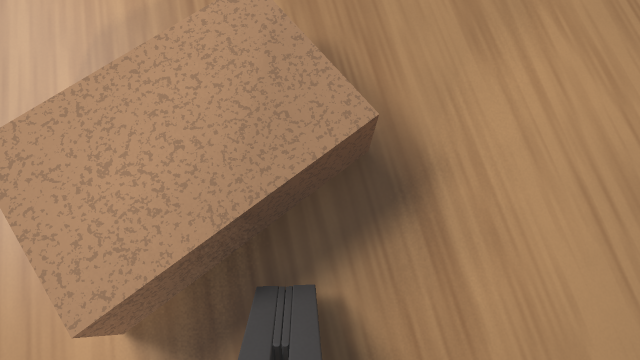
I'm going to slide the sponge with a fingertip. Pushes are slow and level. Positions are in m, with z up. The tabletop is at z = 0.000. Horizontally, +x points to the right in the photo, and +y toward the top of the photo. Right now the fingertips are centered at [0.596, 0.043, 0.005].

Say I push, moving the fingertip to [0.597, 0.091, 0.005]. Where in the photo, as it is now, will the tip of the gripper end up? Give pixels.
[291, 156]

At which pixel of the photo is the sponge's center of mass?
[190, 149]

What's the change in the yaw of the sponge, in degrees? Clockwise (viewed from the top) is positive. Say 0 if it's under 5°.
-21
